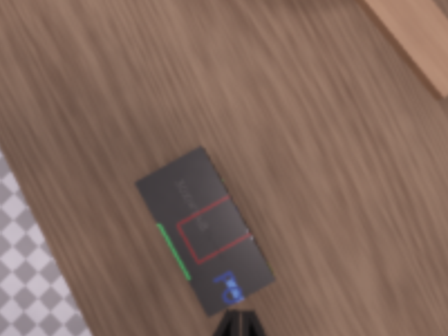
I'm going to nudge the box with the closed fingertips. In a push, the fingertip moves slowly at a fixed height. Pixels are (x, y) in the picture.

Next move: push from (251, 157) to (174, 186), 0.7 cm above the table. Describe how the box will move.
It slides, and turns counterclockwise by about 45° (seen from above).

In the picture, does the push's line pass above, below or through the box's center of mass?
Above it

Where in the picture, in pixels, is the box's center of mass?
(206, 228)

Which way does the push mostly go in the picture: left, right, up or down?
left
